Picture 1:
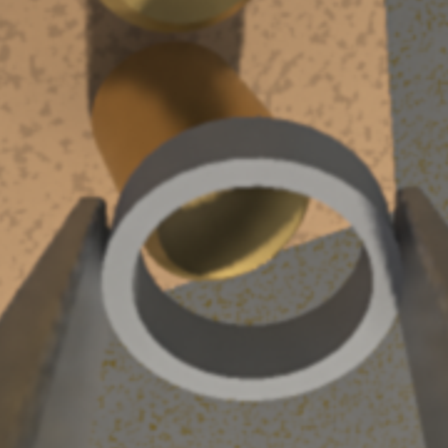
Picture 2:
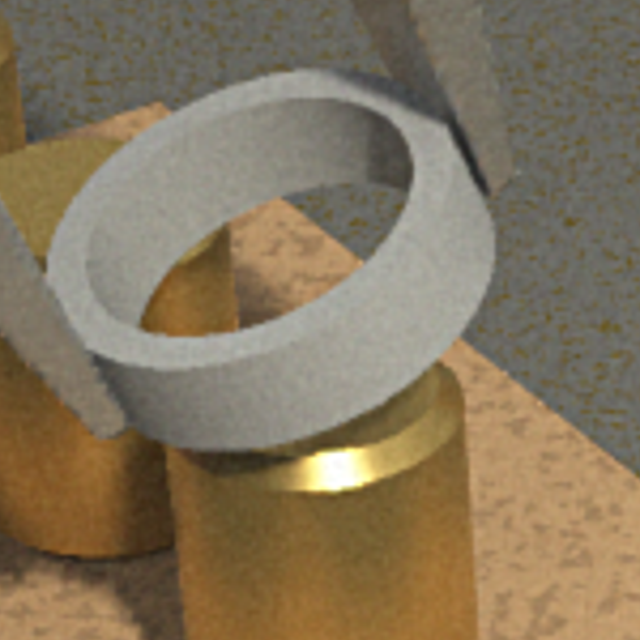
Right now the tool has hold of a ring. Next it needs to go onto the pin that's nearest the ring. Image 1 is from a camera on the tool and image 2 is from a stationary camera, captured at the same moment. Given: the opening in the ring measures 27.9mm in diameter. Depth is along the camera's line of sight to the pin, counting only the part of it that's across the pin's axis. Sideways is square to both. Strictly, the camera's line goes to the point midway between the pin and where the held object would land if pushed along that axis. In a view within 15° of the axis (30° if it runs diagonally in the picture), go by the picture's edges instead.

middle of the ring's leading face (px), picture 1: [252, 237]
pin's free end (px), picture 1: [232, 211]
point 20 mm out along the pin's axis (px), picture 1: [291, 302]
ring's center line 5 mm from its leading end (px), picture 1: [252, 262]
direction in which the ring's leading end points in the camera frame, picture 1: [-0.04, -0.44, 0.90]
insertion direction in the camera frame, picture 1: [-0.38, -0.40, 0.84]
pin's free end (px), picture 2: [312, 387]
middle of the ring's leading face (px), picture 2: [296, 300]
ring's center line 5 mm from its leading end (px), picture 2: [272, 256]
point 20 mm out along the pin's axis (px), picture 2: [294, 179]
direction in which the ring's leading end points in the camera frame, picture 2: [0.21, 0.65, 0.73]
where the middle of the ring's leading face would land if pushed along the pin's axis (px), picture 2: [303, 381]
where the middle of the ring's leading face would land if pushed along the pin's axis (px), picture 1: [230, 204]

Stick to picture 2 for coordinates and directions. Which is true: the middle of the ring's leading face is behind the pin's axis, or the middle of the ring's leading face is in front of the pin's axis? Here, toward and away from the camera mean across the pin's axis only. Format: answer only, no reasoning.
behind

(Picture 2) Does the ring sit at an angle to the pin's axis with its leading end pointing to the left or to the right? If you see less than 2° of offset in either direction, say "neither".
right

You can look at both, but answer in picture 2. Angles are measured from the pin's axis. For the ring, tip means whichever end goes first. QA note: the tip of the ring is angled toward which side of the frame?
Right

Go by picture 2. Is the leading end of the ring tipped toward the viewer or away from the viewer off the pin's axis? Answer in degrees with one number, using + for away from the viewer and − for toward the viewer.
8

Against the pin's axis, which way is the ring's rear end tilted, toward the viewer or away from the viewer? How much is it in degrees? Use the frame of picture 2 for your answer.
8° toward

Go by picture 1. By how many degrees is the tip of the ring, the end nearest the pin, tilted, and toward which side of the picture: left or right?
18° to the right
